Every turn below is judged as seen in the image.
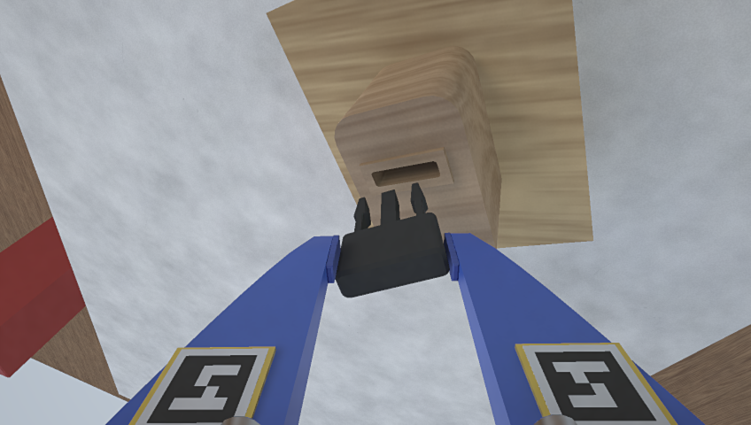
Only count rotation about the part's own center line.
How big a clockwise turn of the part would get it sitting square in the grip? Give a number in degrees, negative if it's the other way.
15
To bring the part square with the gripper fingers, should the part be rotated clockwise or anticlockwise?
clockwise
